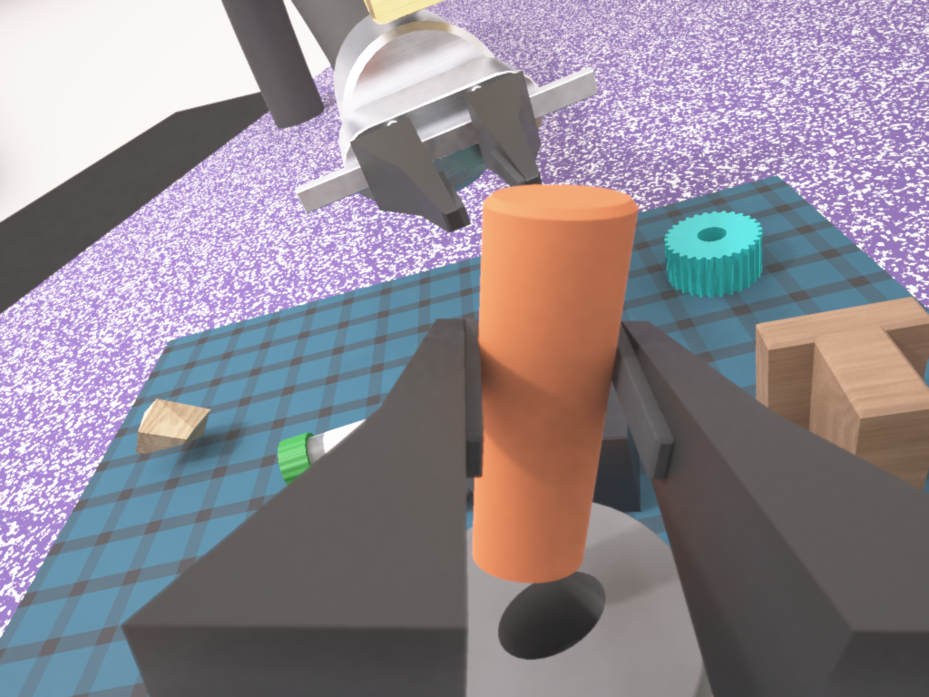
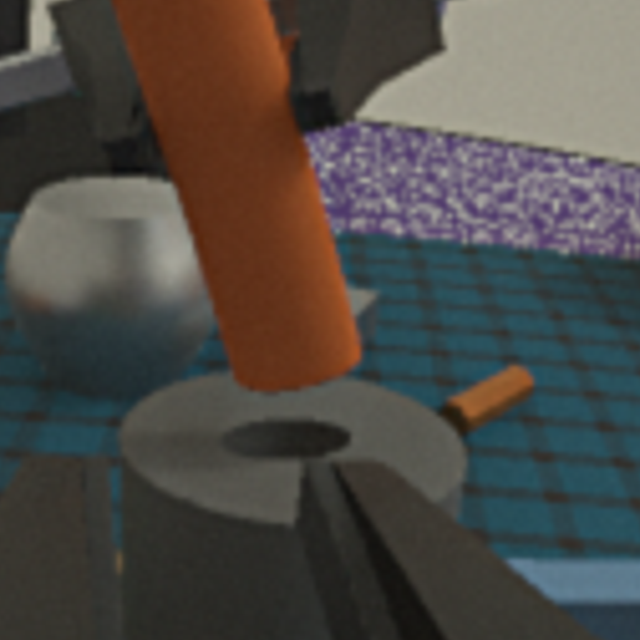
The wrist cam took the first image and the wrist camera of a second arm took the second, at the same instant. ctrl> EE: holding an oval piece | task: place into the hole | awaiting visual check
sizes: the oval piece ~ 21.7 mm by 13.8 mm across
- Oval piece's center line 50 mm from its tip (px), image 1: (548,336)
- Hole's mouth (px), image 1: (551,613)
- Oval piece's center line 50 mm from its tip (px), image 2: (217,89)
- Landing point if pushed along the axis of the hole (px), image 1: (542,596)
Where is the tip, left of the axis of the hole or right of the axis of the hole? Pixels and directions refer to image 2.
Right
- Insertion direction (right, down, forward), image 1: [0.28, 0.76, 0.59]
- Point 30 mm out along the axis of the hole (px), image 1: (518,526)
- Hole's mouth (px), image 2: (286,438)
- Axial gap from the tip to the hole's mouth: 14.3 mm
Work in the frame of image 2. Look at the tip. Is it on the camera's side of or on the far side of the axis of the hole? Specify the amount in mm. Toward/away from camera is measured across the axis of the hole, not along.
Camera's side, 4.0 mm
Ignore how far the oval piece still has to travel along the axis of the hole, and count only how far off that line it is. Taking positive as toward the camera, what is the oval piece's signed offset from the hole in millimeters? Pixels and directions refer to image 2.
+4.0 mm
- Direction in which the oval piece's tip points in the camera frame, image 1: [-0.01, 0.86, 0.50]
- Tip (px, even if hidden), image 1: (527,558)
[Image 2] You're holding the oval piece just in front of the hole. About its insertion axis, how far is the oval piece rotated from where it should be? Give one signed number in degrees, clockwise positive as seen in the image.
+23.5°
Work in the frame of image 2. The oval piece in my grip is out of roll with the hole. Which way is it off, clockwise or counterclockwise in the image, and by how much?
Clockwise, by 23.5°.
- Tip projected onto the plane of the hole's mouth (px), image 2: (293,449)
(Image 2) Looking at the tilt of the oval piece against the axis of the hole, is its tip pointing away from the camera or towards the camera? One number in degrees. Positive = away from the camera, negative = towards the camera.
7.2
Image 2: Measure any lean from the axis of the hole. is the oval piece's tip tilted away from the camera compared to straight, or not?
yes
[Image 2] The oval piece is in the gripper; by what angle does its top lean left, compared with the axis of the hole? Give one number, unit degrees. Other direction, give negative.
17.0
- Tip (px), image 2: (299,372)
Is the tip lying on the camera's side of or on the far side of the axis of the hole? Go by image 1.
Far side
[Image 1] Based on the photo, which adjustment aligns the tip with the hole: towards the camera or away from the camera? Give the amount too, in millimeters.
Towards, 4.2 mm
